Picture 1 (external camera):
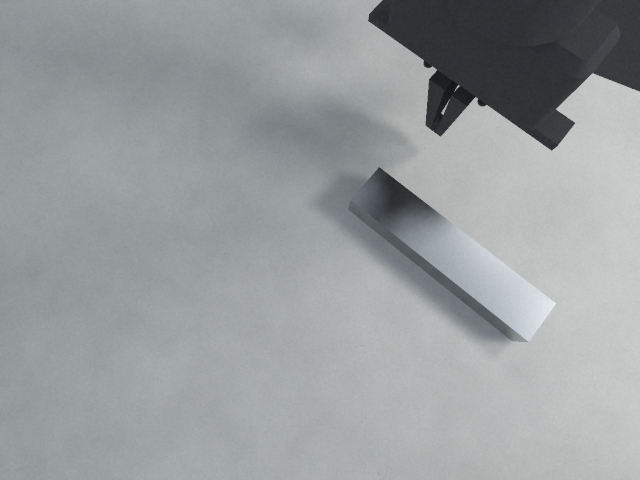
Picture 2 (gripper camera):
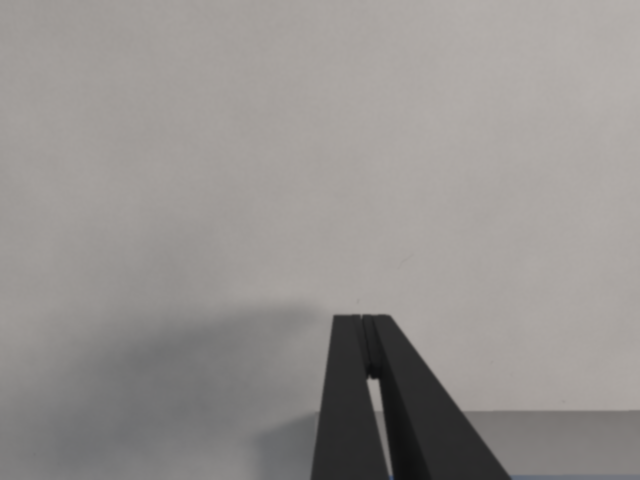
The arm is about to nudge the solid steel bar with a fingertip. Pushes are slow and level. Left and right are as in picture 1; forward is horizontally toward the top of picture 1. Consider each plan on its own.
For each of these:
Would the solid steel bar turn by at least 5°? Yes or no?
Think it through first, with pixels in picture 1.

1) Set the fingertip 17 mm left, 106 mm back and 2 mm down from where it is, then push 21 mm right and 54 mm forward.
Center of mass: (445, 253)
Path: (416, 288) to (444, 204)
Looking along the push, its line passes 11 mm left of the center of mass.
Pushing on the left turns it clockwise.
Answer: Yes

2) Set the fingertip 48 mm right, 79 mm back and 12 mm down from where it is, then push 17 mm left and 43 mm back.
Center of mass: (445, 253)
Path: (510, 248) to (490, 314)
Looking along the push, its line passes 40 mm left of the center of mass.
Pushing on the left turns it clockwise.
Answer: Yes

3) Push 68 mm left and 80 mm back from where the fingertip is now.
Center of mass: (445, 253)
Path: (434, 129) to (333, 246)
Looking along the push, its line passes 56 mm right of the center of mass.
Pushing on the right turns it counterclockwise.
Answer: Yes
